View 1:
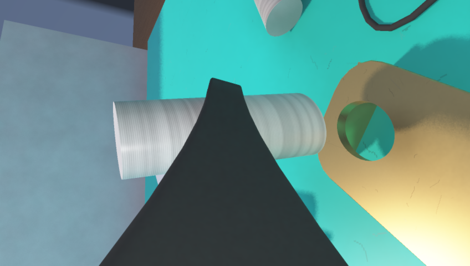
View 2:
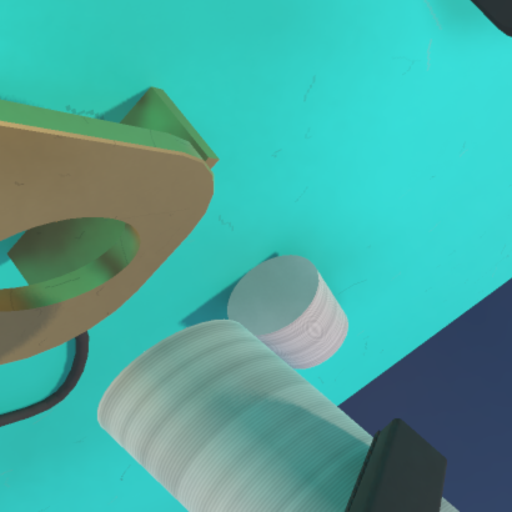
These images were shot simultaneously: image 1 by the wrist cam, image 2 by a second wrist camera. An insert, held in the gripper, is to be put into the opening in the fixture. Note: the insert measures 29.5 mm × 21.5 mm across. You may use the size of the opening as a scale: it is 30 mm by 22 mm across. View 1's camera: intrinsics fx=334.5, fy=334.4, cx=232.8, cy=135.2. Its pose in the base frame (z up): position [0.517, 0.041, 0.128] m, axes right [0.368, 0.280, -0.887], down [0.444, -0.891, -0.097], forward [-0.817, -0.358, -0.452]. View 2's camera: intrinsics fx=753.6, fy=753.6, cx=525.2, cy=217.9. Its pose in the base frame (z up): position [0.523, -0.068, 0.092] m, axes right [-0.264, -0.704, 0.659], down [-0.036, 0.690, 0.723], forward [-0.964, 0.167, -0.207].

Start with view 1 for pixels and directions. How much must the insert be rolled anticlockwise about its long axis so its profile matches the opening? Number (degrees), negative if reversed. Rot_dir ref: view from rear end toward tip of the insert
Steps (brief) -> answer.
Across its tip, its midline runs from (296, 148) to (307, 96)
Matched to the opening, that would run from (296, 148) to (307, 96)
So it's rolled about 0°
Final answer: 0

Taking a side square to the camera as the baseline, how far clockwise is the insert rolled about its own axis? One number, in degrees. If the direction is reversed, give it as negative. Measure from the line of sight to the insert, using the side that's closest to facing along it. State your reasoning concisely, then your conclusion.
Across its tip, its midline runs from (296, 148) to (307, 96)
Square to the camera, that would run from (304, 151) to (299, 94)
So it's rolled about 27° clockwise
Final answer: 27

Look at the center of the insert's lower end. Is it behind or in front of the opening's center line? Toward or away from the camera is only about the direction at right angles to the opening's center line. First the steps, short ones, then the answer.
View 1: tip at (302, 123), opening at (363, 130)
View 2: tip at (179, 375), opening at (57, 264)
Let g be the gap along the axis, d the offset away from view 1's camera, and s the offset downward in view 1
s ≈ 0.8 mm
In view 1 it looks 21.4 mm out along the axis: 0.67 g + 0.74 d = 21.4
In view 2 it looks 4.8 mm across the axis (right is positive): 0.85 d + 0.53 s = 4.8
Solving: g = 26.3 mm, d = 5.1 mm
Final answer: Behind

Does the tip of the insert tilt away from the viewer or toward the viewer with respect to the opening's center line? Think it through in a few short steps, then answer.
If it were straight, the insert would be seen about 52° from end-on
It's seen about 57° from end-on
Its rear end leans 57 - 52 = 5° away from the viewer, so its tip points toward the viewer
Final answer: Toward

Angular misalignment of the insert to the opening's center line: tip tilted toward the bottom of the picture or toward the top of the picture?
Up

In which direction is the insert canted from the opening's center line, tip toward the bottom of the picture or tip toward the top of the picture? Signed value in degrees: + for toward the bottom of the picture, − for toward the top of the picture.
-11
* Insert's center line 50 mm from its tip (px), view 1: (168, 135)
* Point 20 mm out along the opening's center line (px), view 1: (324, 124)
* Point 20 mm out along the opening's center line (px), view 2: (126, 360)
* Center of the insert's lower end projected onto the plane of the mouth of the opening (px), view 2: (90, 254)
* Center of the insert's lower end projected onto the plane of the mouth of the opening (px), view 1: (352, 130)
